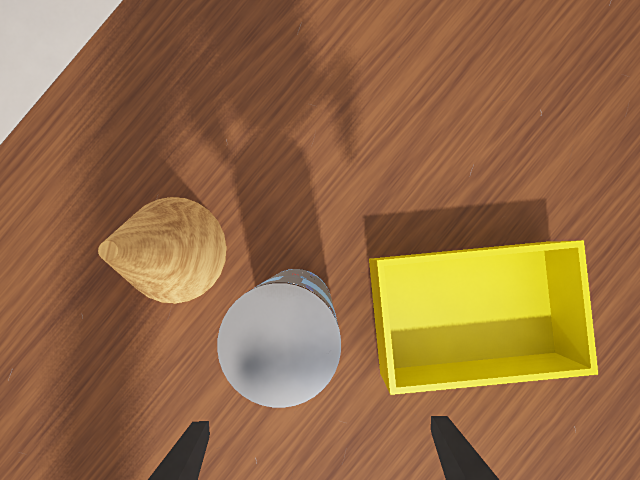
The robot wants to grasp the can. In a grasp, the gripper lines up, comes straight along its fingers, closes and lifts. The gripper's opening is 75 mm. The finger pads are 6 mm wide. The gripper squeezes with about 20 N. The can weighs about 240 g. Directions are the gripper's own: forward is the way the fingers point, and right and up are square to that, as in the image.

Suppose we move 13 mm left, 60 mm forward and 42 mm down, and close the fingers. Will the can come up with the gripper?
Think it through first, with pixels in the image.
Open fingertips: (219, 422) and (370, 418)
Their height above the table: 103 mm
Way in: clear.
Between the pads: nothing. They close 15 mm to the side of it.
Answer: No
